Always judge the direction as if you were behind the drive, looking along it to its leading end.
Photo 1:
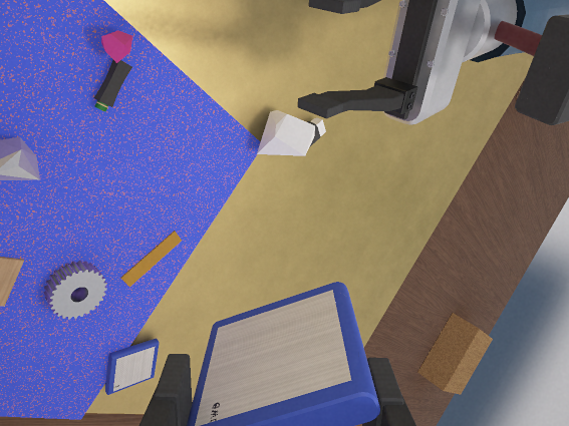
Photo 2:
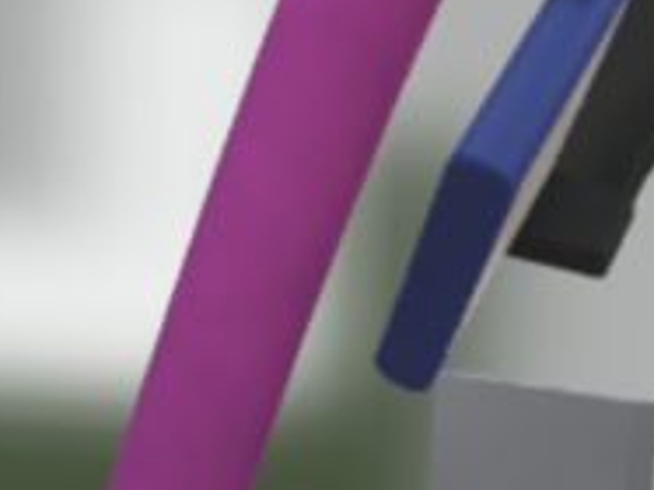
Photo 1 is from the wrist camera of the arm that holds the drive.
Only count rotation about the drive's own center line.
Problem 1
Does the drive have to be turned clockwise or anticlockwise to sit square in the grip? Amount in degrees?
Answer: Clockwise, 22°
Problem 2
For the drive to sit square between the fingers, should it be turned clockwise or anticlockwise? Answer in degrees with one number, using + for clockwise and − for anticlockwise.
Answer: 22
